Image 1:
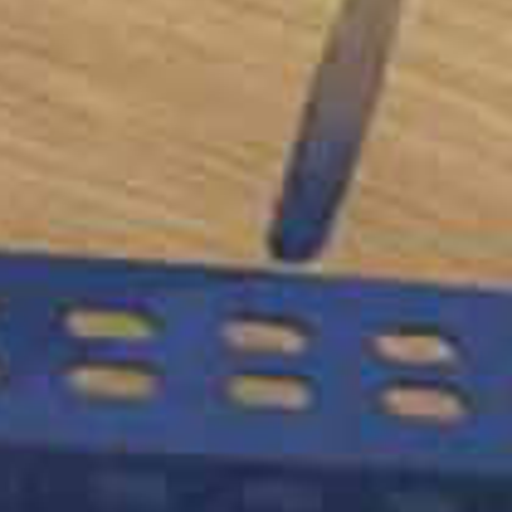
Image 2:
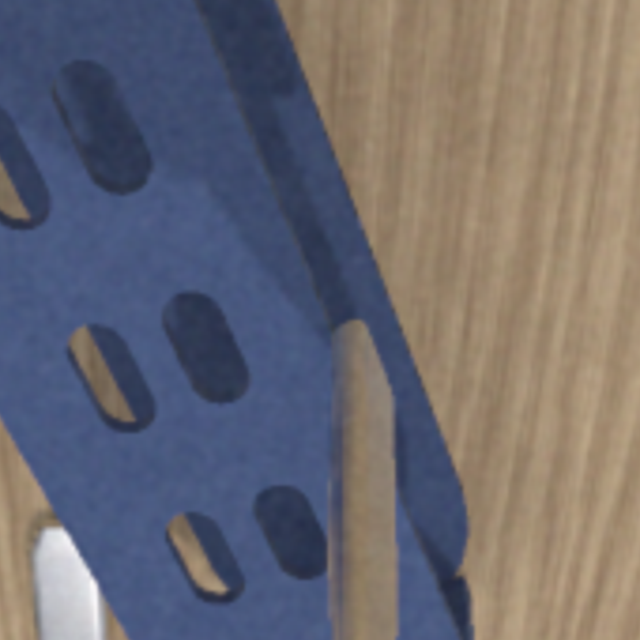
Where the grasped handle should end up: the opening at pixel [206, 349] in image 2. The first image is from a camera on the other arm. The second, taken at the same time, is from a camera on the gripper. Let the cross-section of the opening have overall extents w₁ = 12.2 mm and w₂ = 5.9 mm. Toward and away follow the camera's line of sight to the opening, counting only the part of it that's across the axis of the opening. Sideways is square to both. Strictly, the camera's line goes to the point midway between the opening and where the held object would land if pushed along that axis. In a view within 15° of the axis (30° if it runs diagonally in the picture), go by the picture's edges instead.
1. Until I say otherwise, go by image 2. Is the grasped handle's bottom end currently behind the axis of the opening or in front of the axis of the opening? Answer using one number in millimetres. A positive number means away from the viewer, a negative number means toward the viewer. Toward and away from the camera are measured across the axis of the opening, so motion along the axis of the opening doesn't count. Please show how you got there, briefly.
Image 2: leading end at (362, 346), opening at (206, 349)
Image 1: leading end at (290, 258), opening at (266, 331)
Let g be the gap along the axis, d the offset away from image 2's camera, and s the offset to the right in image 2
s ≈ 14.7 mm
In image 2 it looks -2.2 mm out along the axis: 0.51 g + 0.86 d - 0.07 s = -2.2
In image 1 it looks 11.3 mm out along the axis: 0.65 g - 0.07 d + 0.76 s = 11.3
Solving: g = 0.0 mm, d = -1.4 mm
Answer: -1.4
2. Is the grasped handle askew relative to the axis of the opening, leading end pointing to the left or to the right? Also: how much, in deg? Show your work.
Leading end at (362, 346)
30 mm back along its center line: (362, 537)
If it were straight, that would be at (362, 536)
The difference has a component of 0.2 px to the right
At about 12.04 px/mm, that's 0.2 / 12.04 = 0.0 mm
Its rear end leans asin(0.0 / 30) = 0° that way
Answer: 0 degrees
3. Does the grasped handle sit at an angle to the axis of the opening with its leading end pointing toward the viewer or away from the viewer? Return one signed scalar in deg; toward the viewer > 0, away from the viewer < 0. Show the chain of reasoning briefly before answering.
If it were straight, the grasped handle would be seen about 30° from end-on
It's seen about 30° from end-on
Its rear end leans 30 - 30 = 0°
Answer: 0
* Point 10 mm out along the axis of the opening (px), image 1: (281, 287)
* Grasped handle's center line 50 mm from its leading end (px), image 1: (371, 7)
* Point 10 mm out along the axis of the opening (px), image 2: (199, 407)
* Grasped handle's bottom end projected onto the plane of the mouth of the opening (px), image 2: (362, 345)
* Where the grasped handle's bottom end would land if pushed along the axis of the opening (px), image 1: (290, 258)
